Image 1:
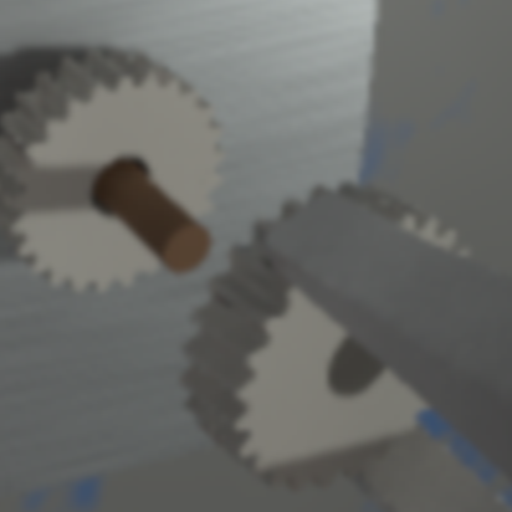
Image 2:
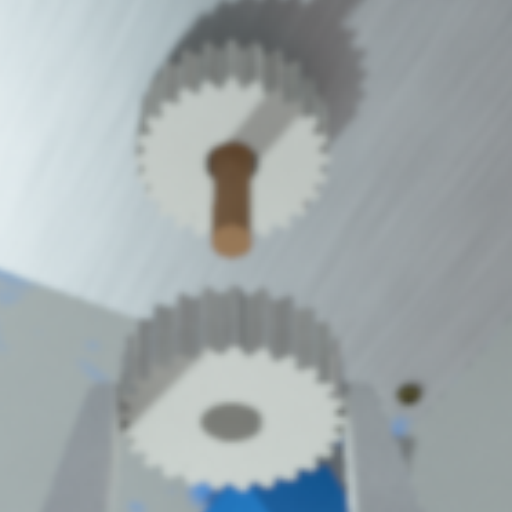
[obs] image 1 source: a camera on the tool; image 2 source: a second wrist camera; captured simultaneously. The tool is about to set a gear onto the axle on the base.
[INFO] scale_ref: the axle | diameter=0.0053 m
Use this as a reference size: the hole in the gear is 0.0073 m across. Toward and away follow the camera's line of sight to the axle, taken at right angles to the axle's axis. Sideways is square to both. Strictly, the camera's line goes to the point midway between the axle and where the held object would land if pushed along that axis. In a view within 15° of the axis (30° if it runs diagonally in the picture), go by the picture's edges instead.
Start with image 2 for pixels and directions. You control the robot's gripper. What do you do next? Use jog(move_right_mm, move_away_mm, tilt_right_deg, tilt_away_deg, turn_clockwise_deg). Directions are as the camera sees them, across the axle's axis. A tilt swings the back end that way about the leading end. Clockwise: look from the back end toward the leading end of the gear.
jog(-0.1, -2.6, 0, -5, 0)
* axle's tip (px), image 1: (187, 249)
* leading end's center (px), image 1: (302, 317)
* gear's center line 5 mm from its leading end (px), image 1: (334, 339)
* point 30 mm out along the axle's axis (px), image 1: (344, 397)
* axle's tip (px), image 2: (232, 242)
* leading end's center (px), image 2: (232, 361)
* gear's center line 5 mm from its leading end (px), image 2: (232, 395)
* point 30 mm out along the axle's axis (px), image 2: (232, 418)
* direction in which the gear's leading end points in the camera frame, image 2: [0.01, -0.79, 0.61]
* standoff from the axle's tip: 18.4 mm
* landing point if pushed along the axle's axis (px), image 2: (232, 258)
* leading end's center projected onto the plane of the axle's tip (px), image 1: (209, 233)
